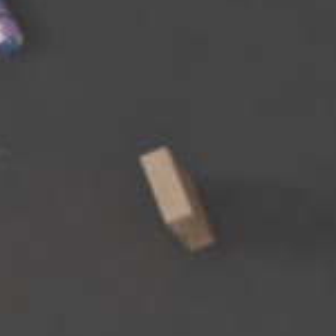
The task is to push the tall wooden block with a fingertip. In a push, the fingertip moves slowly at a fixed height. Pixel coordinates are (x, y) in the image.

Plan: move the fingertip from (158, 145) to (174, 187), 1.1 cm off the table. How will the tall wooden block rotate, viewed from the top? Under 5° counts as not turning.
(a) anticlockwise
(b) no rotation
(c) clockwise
b

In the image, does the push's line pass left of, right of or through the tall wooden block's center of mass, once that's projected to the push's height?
Through it

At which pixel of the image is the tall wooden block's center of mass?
(179, 201)

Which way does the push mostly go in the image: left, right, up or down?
down
